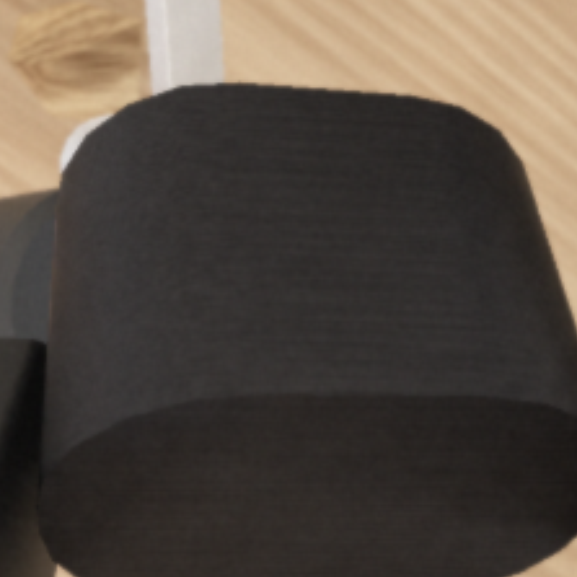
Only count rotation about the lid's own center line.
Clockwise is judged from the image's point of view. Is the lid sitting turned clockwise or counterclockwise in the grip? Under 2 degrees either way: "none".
Clockwise
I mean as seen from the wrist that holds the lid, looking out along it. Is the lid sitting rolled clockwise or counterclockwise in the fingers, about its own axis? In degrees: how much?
Clockwise, 9.7 degrees
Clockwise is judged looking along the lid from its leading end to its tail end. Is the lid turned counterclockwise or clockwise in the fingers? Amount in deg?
Counterclockwise, 9.7 degrees
